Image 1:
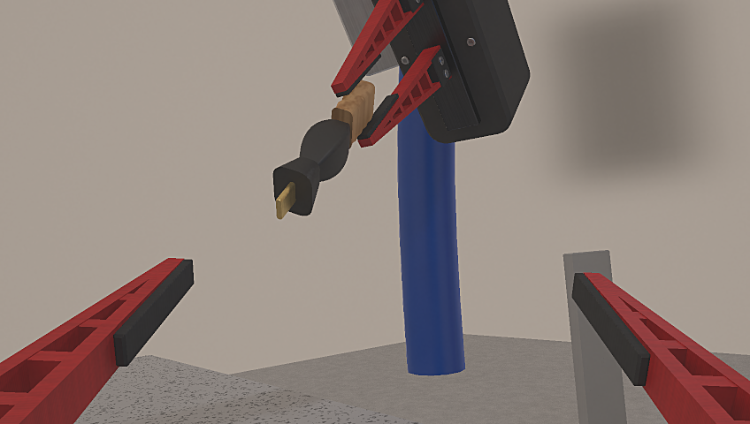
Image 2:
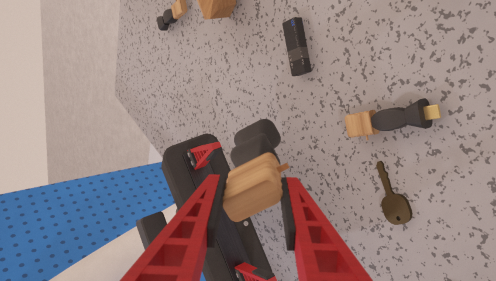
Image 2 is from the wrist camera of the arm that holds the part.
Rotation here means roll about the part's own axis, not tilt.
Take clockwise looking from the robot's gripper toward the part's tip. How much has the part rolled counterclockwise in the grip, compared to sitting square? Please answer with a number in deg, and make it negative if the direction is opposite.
30
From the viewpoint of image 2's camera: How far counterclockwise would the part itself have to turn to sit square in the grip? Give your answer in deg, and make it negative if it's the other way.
-30
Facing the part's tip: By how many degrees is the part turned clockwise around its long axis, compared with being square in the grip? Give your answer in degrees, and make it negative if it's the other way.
30
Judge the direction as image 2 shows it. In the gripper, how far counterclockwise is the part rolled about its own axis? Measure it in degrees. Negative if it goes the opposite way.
30
